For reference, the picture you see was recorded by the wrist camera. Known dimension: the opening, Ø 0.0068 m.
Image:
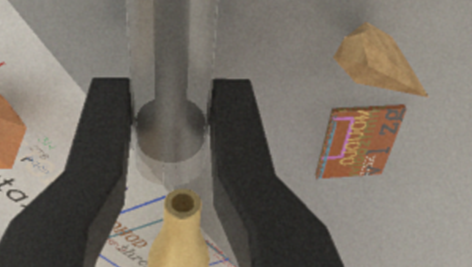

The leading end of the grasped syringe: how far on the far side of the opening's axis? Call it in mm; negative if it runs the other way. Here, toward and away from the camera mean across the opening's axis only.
-2
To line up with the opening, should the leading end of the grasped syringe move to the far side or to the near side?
Far side
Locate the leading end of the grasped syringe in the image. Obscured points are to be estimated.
x=169, y=187
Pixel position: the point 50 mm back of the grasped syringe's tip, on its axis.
x=171, y=31
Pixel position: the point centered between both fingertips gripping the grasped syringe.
x=171, y=97
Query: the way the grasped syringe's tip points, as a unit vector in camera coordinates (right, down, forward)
[0.04, 0.78, 0.62]
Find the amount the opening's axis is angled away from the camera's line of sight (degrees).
34.4°
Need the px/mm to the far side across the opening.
2.9
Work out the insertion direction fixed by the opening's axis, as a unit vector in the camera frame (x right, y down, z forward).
[0.03, 0.76, 0.65]
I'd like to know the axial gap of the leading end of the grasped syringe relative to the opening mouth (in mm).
10 mm
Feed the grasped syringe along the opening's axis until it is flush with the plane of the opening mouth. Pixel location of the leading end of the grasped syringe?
x=168, y=208
